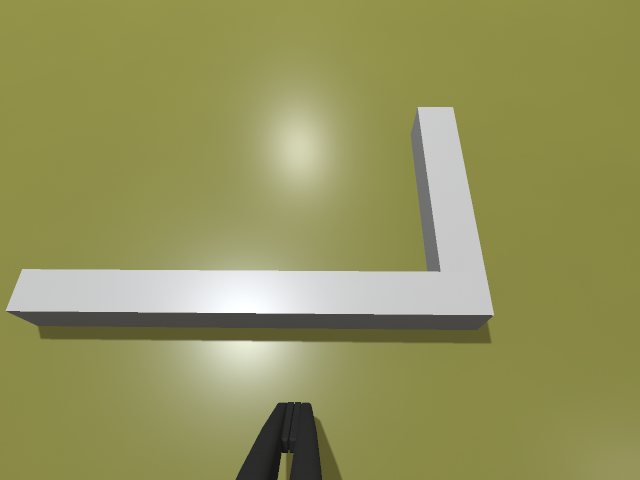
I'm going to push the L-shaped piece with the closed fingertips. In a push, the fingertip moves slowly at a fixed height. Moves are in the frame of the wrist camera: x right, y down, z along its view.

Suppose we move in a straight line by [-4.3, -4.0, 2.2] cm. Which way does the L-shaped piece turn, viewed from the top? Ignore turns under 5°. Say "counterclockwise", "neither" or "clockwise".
clockwise

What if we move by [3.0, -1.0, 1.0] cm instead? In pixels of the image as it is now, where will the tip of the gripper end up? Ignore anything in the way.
[388, 363]

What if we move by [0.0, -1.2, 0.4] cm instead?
[295, 363]
